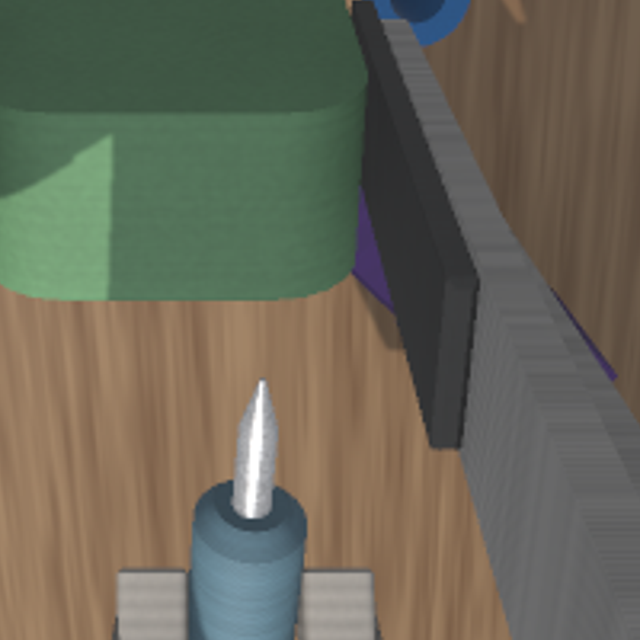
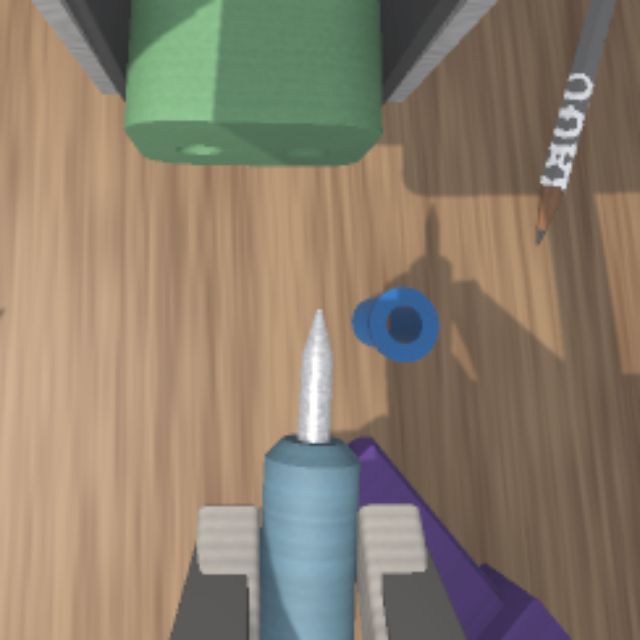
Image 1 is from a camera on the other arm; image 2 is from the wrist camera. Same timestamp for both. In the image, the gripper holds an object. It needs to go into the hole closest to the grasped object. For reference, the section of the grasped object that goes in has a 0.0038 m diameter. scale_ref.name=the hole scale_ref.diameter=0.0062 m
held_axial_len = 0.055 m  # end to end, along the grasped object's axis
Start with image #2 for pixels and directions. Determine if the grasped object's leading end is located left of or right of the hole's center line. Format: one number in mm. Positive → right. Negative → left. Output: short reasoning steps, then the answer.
Tip at (319, 309), hole at (306, 152)
Gap along the axis ≈ 20.0 mm
Pushed straight in, it lands at (320, 149)
Its miss has a component of 13.7 px right
Scale that way ≈ 7.68 px/mm
Offset = 13.7 / 7.68 = 1.8 mm
So: 1.8

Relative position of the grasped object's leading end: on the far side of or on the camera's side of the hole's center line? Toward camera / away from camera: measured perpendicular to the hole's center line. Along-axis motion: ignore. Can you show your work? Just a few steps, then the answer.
Image #2: tip at (319, 309), hole at (306, 152)
Image #1: tip at (262, 379), hole at (249, 180)
Let g be the gap along the axis, d the offset away from image #2's camera, and s the offset to the right in image #2
s ≈ 1.8 mm
In image #2 it looks 19.3 mm out along the axis: 0.98 g + 0.17 d = 19.3
In image #1 it looks 18.5 mm out along the axis: 0.86 g - 0.5 d + 0.01 s = 18.5
Solving: g = 20.1 mm, d = -2.4 mm
So: camera's side

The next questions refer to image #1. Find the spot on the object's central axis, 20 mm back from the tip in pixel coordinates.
(248, 541)

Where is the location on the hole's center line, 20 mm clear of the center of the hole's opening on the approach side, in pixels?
(245, 363)

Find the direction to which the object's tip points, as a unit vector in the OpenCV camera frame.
[0.05, -0.91, -0.40]

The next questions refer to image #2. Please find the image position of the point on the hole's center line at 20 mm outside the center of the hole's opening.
(305, 308)

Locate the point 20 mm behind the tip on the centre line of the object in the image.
(311, 483)

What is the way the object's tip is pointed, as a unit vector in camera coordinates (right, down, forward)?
[0.06, -0.97, 0.22]

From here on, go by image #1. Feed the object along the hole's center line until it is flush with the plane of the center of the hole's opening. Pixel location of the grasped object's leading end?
(269, 194)

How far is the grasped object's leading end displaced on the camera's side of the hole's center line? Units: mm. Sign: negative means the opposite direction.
2.3

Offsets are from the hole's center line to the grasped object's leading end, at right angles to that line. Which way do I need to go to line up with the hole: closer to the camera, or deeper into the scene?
Deeper into the scene.
